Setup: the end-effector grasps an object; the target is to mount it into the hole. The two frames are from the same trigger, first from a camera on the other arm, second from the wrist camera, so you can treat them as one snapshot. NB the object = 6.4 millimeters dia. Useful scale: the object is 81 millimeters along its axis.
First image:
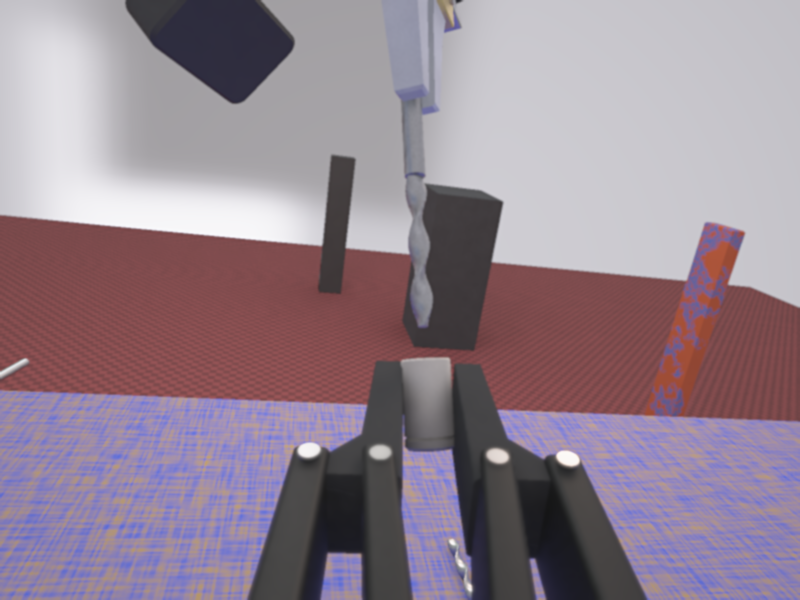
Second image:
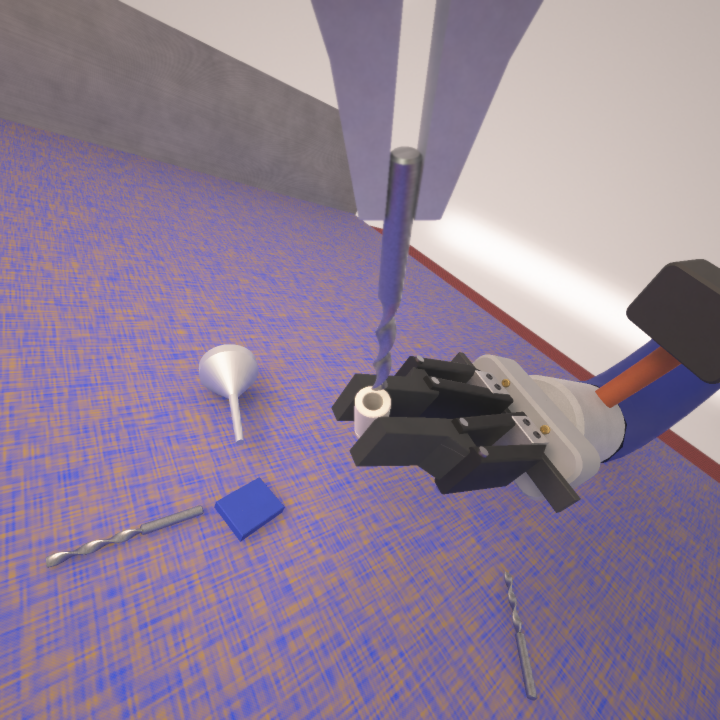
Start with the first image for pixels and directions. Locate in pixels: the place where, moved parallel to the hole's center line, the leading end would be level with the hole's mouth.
x=424, y=359
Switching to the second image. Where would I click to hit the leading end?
x=379, y=387
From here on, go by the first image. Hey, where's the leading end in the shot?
x=423, y=326
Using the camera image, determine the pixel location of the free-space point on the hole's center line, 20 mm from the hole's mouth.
x=421, y=290
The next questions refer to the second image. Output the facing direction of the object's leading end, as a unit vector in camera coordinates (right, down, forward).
[0.00, 0.59, 0.81]
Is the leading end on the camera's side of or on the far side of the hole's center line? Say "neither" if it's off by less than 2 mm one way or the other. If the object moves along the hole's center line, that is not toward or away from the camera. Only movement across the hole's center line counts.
neither
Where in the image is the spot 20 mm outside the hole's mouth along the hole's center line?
x=375, y=371
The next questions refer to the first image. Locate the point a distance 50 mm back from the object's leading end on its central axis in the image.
x=414, y=160
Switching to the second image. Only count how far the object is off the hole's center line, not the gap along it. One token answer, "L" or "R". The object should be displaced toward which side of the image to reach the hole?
L
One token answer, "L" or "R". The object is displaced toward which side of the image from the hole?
R
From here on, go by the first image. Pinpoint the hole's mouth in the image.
x=425, y=359
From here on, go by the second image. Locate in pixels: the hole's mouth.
x=373, y=401
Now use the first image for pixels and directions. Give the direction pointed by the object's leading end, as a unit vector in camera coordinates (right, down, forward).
[0.05, 0.99, -0.16]
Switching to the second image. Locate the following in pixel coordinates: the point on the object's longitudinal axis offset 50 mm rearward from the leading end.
x=391, y=281
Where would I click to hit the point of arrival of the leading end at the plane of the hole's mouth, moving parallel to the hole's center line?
x=377, y=400
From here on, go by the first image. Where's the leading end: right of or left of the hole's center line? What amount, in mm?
0 mm
